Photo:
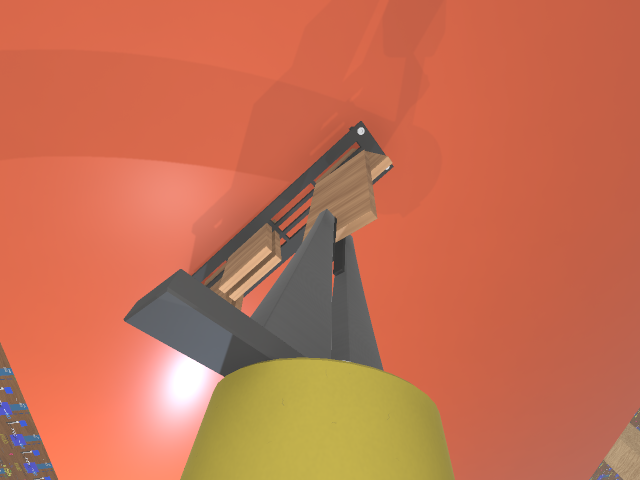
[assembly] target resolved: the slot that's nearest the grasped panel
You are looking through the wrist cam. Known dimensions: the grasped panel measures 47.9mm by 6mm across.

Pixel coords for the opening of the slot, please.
(337, 163)
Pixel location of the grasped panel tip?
(340, 170)
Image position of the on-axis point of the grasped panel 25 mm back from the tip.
(339, 184)
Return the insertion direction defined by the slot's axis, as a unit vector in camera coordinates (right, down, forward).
[-0.17, -0.37, 0.92]
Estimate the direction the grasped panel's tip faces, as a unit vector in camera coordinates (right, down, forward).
[0.09, -0.61, 0.79]
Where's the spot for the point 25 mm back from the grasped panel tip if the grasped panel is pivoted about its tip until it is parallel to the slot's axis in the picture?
(349, 175)
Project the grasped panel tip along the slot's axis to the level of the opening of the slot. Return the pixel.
(335, 167)
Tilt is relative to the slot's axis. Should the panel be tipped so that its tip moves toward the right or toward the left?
Its tip should move toward the left.
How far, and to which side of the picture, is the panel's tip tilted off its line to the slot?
14° to the right
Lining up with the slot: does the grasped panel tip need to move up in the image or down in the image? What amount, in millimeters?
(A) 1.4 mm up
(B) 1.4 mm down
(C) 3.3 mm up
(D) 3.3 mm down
C
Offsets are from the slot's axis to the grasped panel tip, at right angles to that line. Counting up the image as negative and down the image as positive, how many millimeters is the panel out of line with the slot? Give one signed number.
+3.3 mm
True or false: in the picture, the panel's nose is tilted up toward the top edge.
True
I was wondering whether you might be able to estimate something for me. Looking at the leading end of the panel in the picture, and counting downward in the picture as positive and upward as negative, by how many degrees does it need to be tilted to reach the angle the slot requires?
+16°
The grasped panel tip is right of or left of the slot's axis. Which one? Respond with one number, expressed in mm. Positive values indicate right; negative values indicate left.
-1.2
